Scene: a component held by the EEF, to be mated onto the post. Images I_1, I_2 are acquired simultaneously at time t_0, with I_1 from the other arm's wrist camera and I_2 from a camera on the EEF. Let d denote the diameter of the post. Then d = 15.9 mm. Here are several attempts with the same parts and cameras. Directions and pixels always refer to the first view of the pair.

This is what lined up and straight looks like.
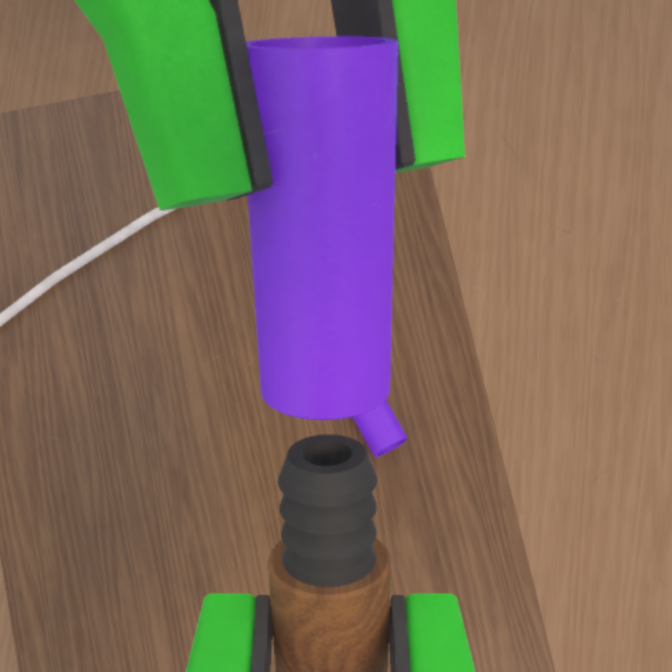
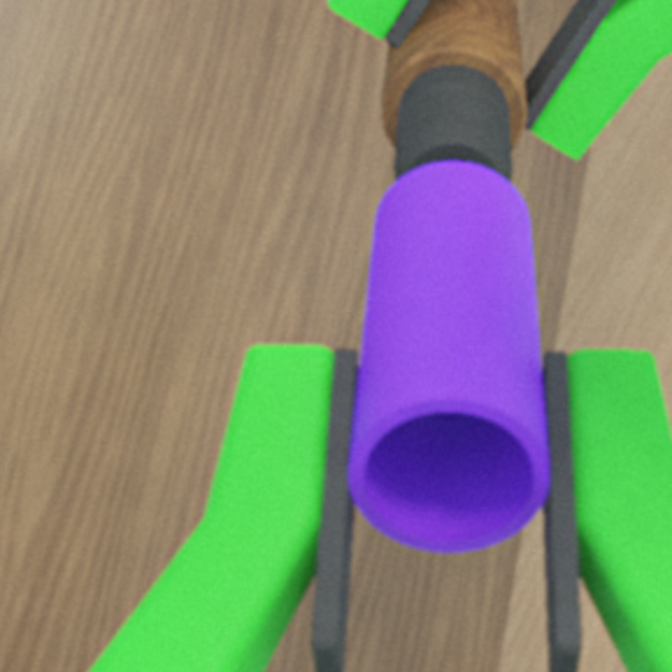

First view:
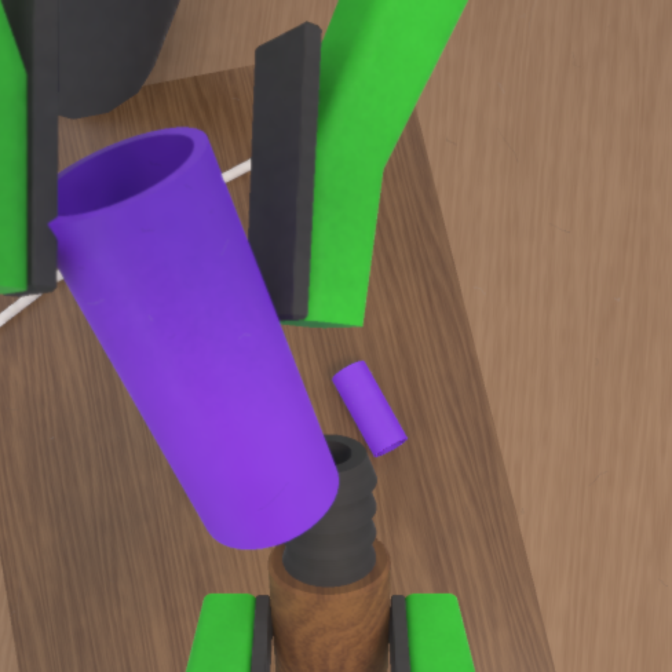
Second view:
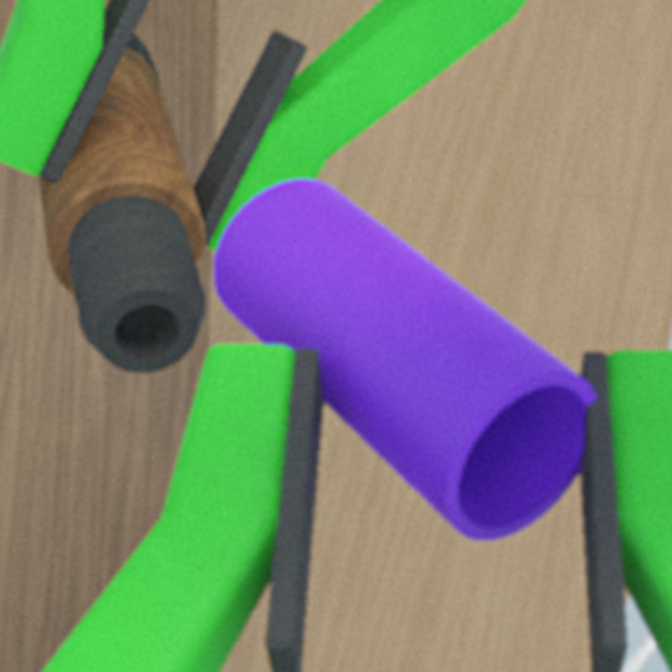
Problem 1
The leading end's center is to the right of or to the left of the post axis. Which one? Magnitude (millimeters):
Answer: left, 8 mm
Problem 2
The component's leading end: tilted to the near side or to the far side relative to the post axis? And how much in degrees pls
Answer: far side, 10°

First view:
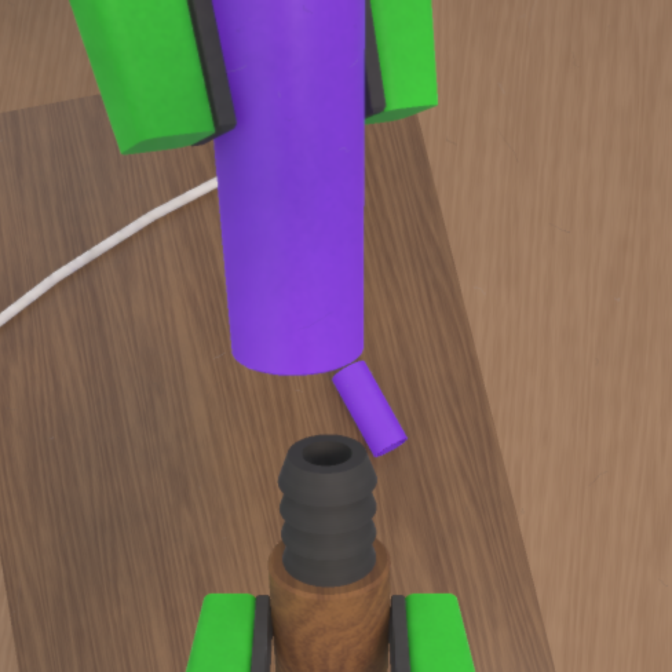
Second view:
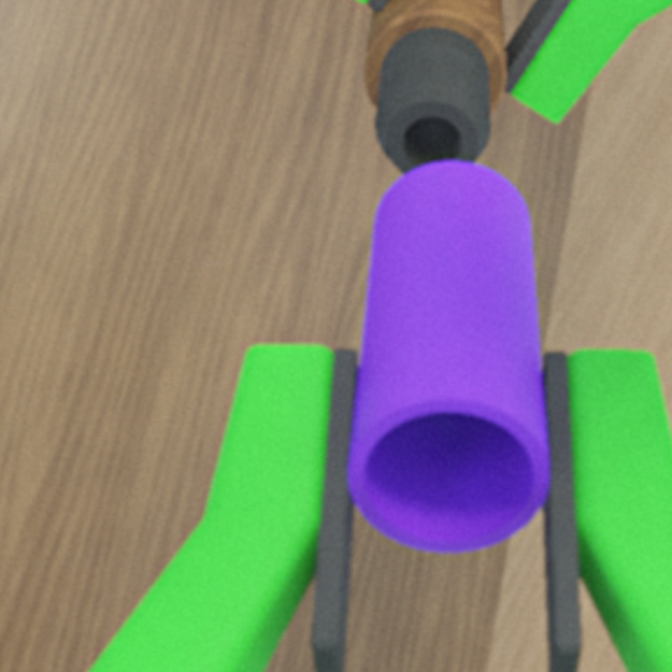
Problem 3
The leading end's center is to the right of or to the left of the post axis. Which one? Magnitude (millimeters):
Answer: left, 4 mm
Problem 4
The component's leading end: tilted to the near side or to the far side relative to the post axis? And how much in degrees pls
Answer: 0°

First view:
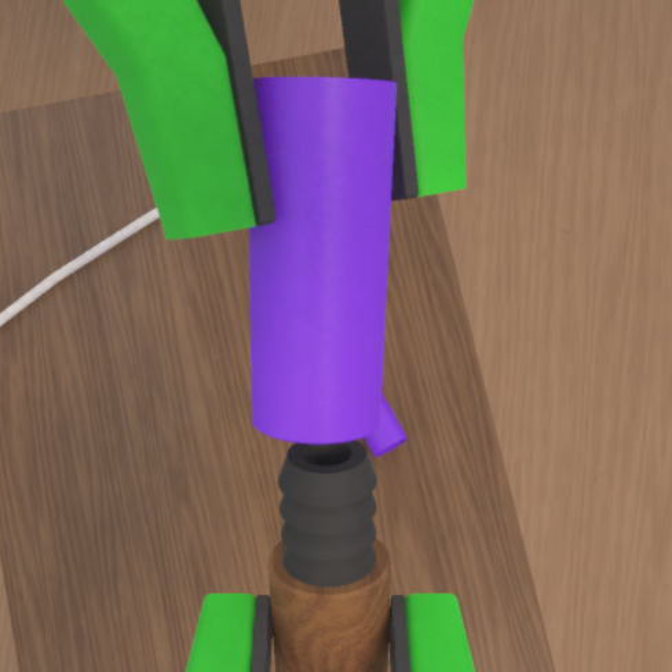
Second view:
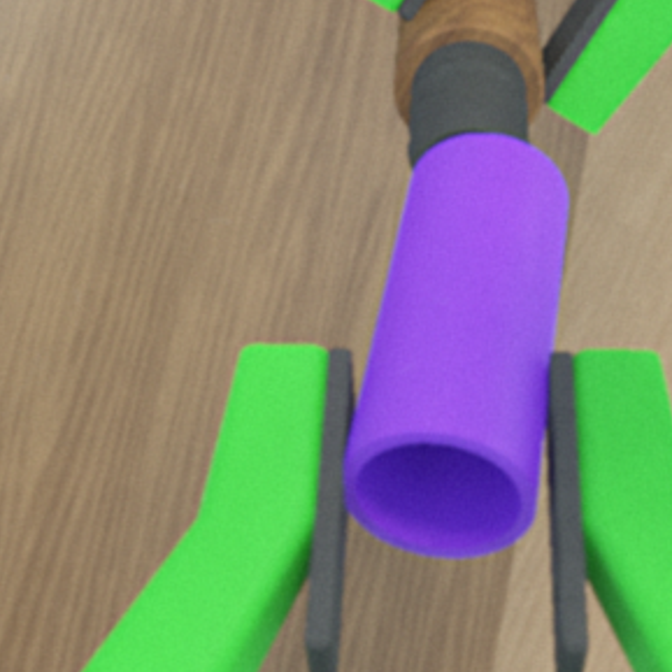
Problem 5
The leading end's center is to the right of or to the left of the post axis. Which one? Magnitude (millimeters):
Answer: left, 2 mm
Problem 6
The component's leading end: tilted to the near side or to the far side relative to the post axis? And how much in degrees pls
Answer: near side, 9°

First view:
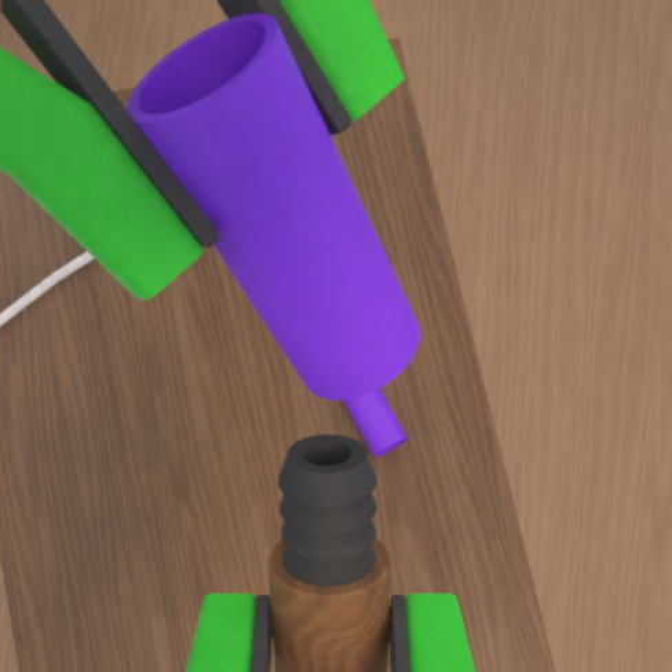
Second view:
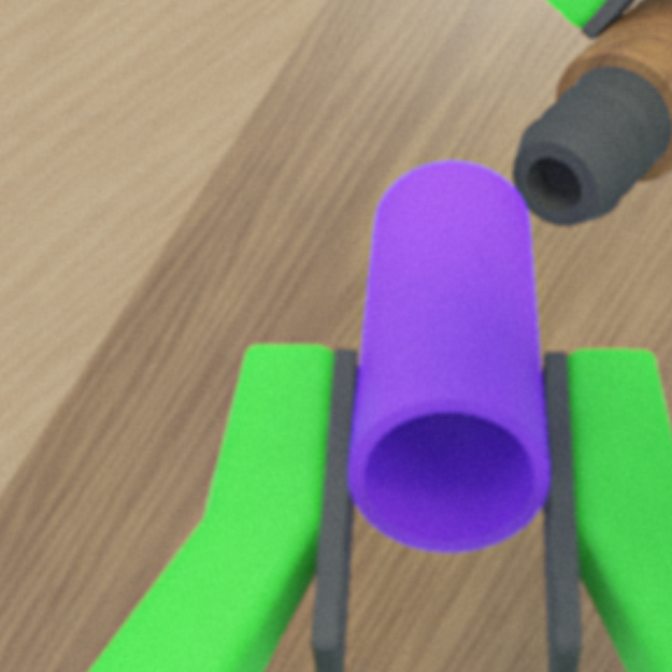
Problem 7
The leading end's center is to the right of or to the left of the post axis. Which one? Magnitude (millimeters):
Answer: right, 5 mm
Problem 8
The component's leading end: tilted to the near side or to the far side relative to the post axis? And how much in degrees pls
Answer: far side, 20°
